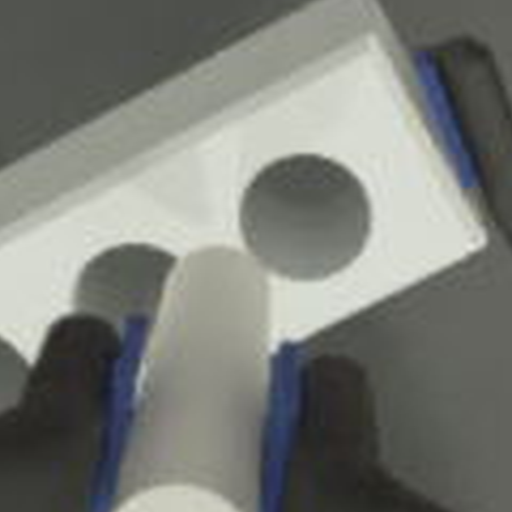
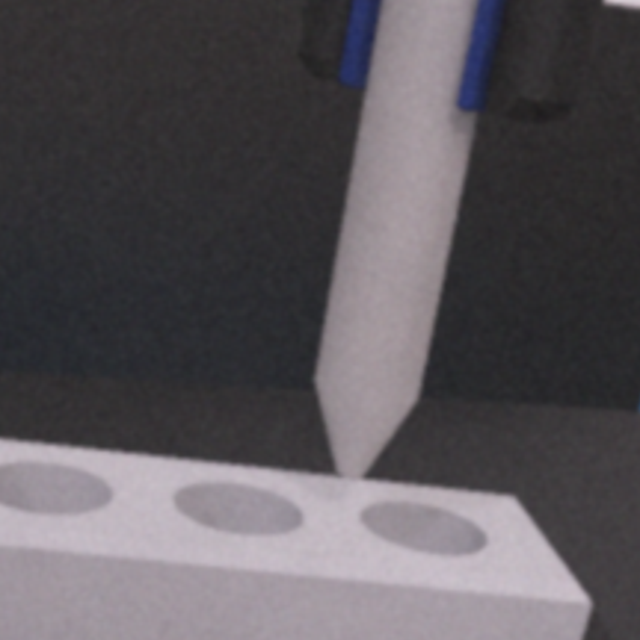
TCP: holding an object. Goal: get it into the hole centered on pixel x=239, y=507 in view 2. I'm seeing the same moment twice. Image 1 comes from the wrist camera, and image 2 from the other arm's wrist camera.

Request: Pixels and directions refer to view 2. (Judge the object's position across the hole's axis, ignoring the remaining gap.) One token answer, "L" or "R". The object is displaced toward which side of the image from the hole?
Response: R
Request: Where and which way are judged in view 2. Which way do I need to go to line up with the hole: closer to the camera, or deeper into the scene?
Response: Closer to the camera.
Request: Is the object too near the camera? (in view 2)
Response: No
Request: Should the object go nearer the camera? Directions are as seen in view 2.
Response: Yes
